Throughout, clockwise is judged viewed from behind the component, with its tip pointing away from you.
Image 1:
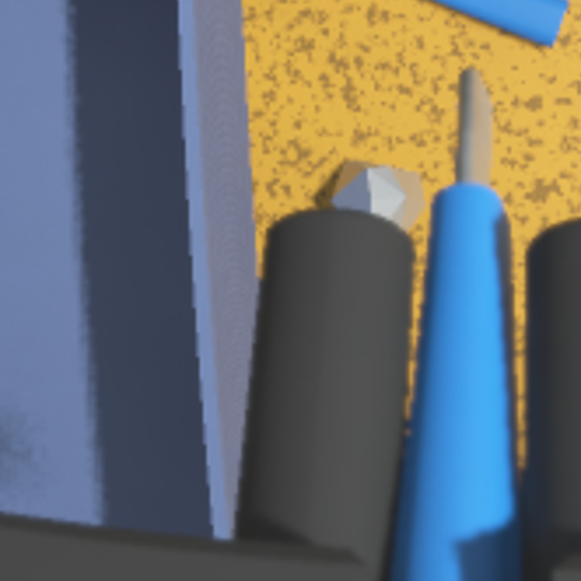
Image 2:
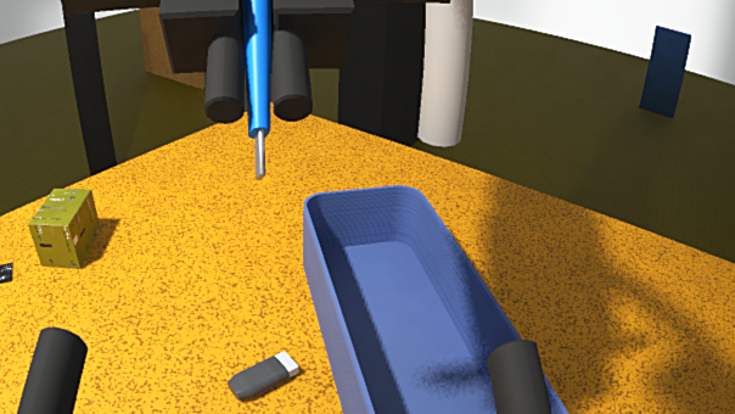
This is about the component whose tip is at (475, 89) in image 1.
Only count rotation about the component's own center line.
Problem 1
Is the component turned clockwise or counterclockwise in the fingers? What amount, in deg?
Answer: counterclockwise, 16 degrees
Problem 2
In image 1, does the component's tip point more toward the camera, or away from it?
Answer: away
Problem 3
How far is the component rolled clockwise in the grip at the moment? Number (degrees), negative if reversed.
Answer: -16
